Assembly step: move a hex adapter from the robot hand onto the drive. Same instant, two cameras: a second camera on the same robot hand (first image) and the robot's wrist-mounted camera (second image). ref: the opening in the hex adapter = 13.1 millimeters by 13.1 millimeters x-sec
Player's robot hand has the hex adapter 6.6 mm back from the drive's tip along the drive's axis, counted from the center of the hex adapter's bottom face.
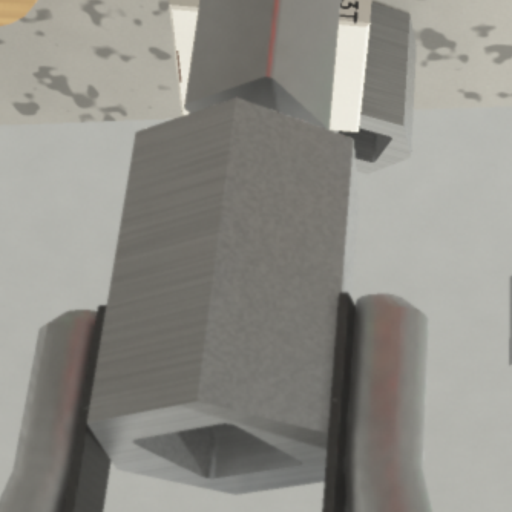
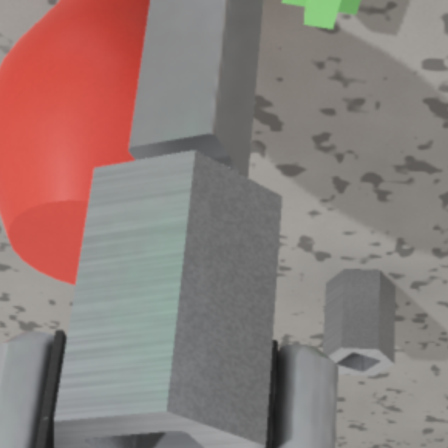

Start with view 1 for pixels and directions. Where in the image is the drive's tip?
[257, 119]

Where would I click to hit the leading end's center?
[251, 167]

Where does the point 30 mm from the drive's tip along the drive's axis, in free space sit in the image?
[230, 353]

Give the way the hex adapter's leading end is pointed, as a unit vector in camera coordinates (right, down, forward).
[0.06, -0.90, 0.43]

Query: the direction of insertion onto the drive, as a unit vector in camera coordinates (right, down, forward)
[0.06, -0.90, 0.43]

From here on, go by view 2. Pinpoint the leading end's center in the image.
[184, 209]

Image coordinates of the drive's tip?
[189, 168]

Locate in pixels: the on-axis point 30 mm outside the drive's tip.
[165, 368]

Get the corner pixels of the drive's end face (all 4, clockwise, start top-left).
[125, 148], [214, 132], [249, 187], [166, 200]

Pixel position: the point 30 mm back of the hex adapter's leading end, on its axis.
[160, 418]

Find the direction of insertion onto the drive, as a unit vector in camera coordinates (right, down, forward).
[0.05, -0.90, 0.43]

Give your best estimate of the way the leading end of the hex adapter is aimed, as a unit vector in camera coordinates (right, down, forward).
[0.05, -0.90, 0.43]

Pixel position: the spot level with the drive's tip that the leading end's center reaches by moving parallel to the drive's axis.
[189, 168]

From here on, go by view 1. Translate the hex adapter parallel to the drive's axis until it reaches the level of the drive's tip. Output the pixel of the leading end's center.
[257, 119]

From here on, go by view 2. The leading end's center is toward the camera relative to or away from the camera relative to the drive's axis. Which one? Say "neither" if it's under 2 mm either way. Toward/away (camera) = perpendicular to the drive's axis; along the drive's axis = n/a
neither

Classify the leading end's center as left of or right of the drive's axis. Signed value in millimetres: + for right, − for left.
0.0

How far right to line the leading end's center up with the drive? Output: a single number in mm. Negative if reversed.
0.0
